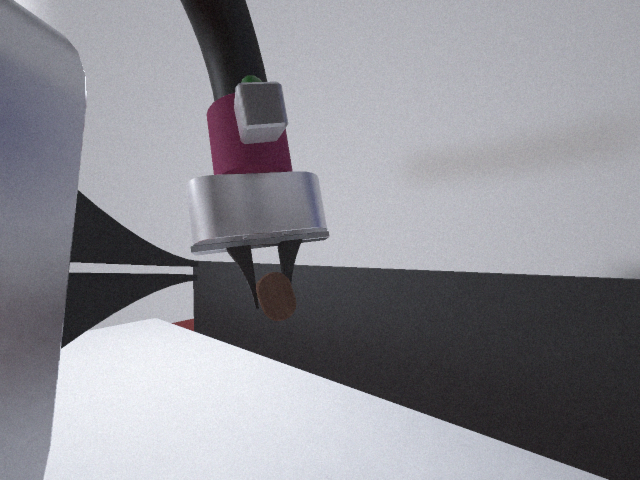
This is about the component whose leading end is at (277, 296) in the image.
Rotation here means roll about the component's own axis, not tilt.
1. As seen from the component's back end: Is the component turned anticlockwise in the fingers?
no
